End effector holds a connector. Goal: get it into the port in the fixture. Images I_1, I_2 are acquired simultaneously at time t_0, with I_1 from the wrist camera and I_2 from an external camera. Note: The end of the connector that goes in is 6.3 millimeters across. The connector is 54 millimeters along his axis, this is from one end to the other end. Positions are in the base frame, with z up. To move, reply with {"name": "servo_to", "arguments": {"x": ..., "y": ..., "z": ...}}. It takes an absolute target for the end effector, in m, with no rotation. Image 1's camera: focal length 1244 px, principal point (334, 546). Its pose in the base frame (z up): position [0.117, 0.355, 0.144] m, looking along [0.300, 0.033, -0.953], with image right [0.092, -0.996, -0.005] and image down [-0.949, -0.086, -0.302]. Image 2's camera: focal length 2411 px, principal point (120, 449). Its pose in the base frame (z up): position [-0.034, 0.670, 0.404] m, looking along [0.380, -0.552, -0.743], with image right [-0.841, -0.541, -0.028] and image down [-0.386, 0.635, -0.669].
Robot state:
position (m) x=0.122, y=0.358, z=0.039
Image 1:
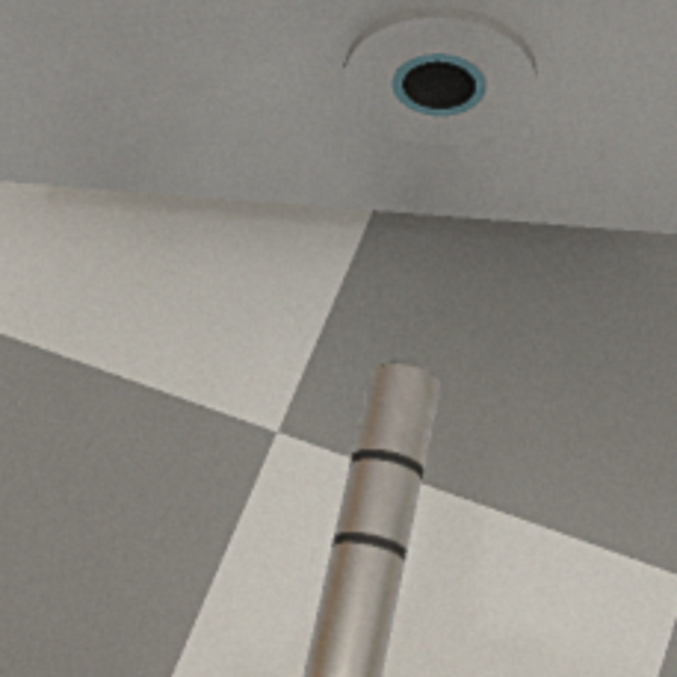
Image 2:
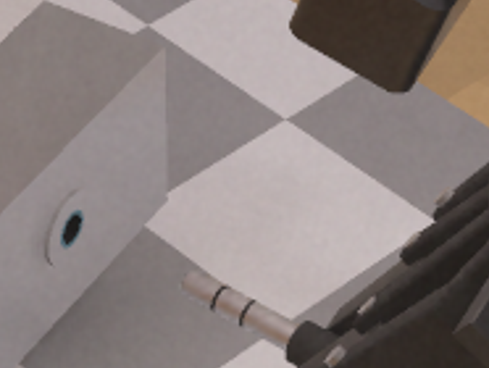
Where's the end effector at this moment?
x=0.122, y=0.358, z=0.039

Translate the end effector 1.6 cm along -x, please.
{"name": "servo_to", "arguments": {"x": 0.106, "y": 0.358, "z": 0.039}}
